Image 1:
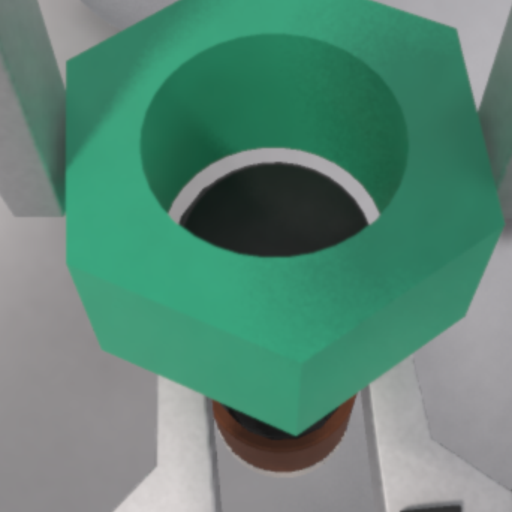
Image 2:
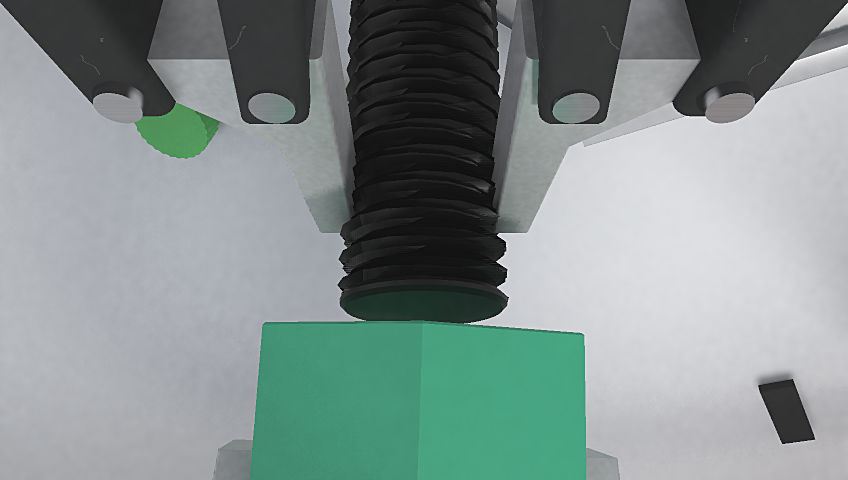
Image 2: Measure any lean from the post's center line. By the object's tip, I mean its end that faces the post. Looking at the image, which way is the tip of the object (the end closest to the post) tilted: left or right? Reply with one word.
right

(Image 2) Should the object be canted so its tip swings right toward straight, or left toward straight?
Left

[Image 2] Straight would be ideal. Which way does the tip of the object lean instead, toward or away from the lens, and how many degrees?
Toward the lens, 8°

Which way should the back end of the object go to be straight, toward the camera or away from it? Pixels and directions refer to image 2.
Toward the camera, by 8°.
